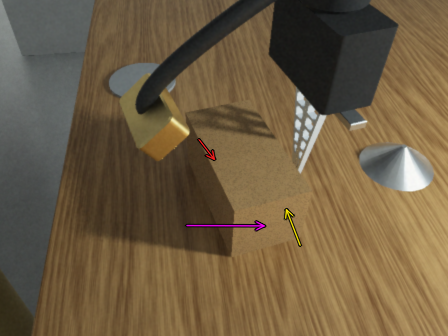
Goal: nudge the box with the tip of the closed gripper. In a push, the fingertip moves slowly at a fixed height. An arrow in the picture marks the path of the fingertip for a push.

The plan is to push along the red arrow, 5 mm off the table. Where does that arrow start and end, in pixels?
From (198, 139) to (214, 159)

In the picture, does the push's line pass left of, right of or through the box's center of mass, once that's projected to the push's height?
Through it

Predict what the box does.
It slides along with almost no turn.
